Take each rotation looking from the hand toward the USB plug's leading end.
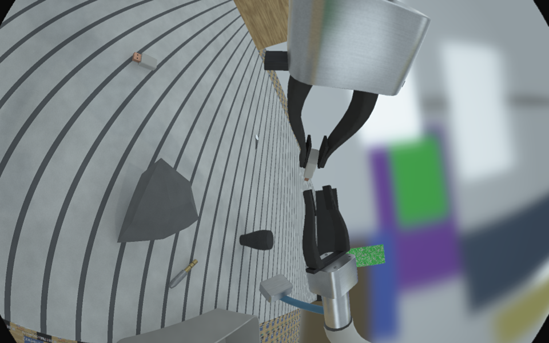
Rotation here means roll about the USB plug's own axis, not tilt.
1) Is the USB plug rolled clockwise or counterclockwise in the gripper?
Clockwise
